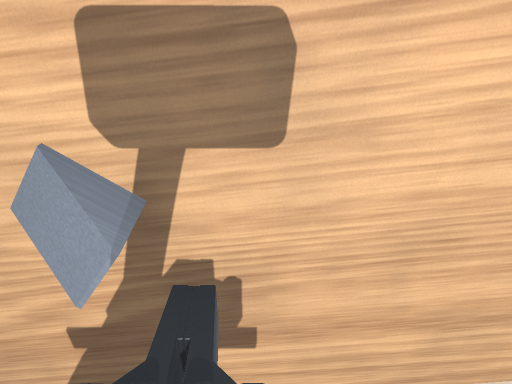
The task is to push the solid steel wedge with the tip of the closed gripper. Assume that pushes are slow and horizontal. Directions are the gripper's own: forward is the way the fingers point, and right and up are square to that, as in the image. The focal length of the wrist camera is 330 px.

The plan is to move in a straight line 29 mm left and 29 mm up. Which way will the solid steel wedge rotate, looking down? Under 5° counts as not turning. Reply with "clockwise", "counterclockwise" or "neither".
counterclockwise

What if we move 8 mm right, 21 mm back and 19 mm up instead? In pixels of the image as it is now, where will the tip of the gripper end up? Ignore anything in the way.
(208, 318)

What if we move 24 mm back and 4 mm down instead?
(187, 371)
